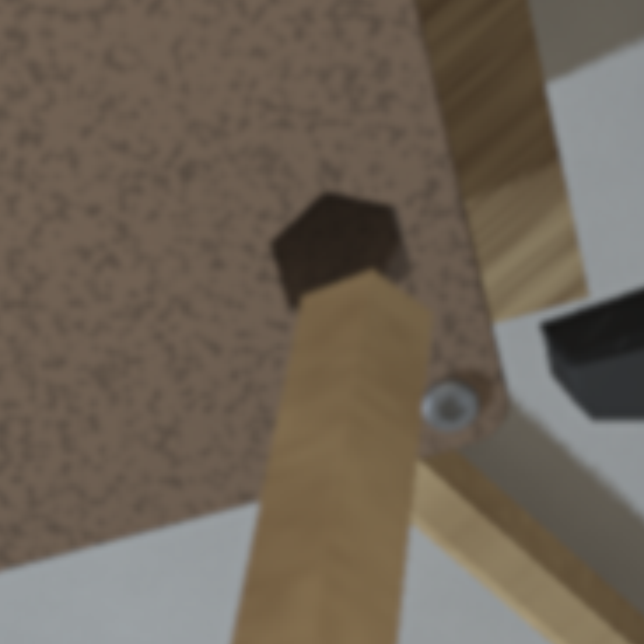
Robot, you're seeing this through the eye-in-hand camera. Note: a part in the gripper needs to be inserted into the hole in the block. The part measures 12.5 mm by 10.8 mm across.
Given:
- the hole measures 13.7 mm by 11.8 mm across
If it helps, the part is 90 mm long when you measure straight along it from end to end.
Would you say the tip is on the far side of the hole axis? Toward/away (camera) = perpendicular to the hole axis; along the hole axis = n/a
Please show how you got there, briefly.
Tip at [363, 335], hole at [341, 256]
Gap along the axis ≈ 20.3 mm
Pushed straight in, it lands at [334, 232]
Its miss has a component of 25.5 px to the near side
Scale that way ≈ 9.93 px/mm
Offset = 25.5 / 9.93 = 2.6 mm
Answer: no
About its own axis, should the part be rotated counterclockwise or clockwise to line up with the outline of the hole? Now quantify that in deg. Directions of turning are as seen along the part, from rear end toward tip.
20° counterclockwise
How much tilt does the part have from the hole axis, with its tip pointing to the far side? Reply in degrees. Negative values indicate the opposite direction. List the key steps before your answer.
Tip at [363, 335]
30 mm back along its center line: [335, 513]
If it were straight, that would be at [416, 521]
The difference has a component of 25.4 px to the near side
At about 11.47 px/mm, that's 25.4 / 11.47 = 2.2 mm
Its rear end leans asin(2.2 / 30) = 4° that way, so its tip points to the far side
Answer: 4
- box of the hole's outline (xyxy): [271, 192, 411, 319]
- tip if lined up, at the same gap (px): [371, 361]
